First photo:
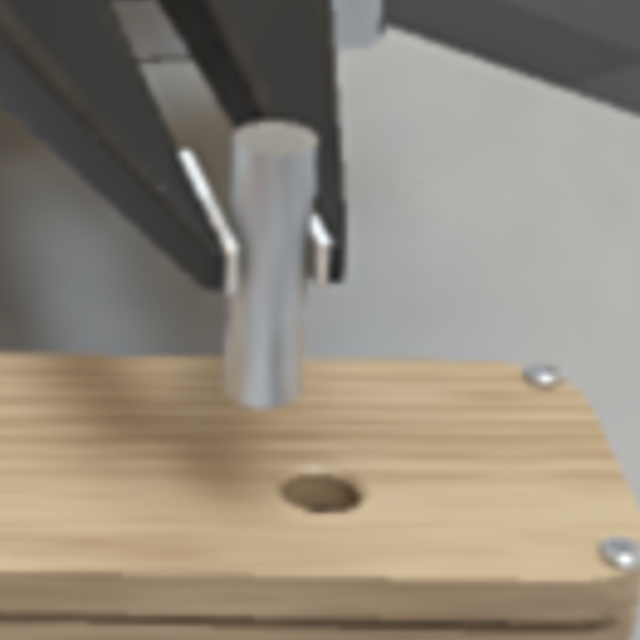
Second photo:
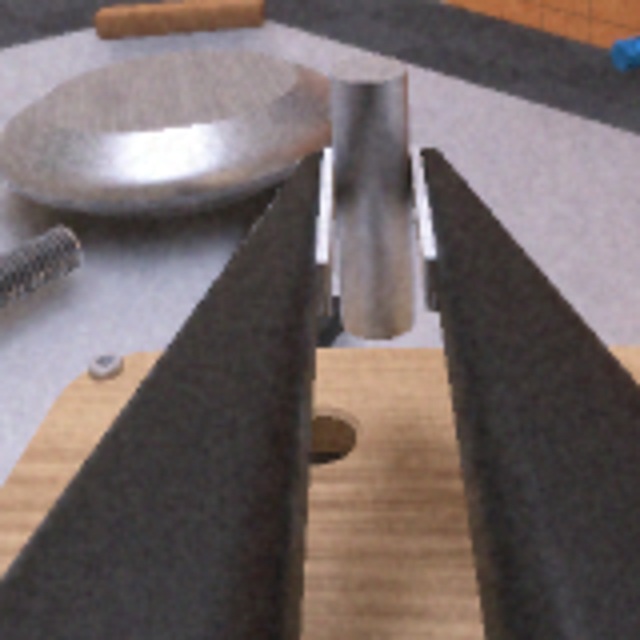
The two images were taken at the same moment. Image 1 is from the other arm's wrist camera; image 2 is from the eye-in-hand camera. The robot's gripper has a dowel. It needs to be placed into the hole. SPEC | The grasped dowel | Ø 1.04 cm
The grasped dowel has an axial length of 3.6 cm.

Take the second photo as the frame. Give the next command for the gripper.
Tilt the dowel's upper end 2° left, pivoting on its bottom. Move the dowel 0.0098 m left. Then push it straight in.
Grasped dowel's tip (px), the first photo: [262, 388]
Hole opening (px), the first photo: [321, 488]
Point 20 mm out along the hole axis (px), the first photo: [336, 361]
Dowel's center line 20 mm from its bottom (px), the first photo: [269, 253]
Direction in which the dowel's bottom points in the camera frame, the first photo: [0.05, 0.88, 0.47]
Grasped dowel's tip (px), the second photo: [378, 318]
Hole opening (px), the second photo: [318, 434]
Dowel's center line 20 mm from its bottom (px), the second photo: [372, 183]
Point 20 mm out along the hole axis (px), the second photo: [305, 303]
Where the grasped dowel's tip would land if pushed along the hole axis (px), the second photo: [387, 427]
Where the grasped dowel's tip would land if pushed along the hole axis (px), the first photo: [251, 493]
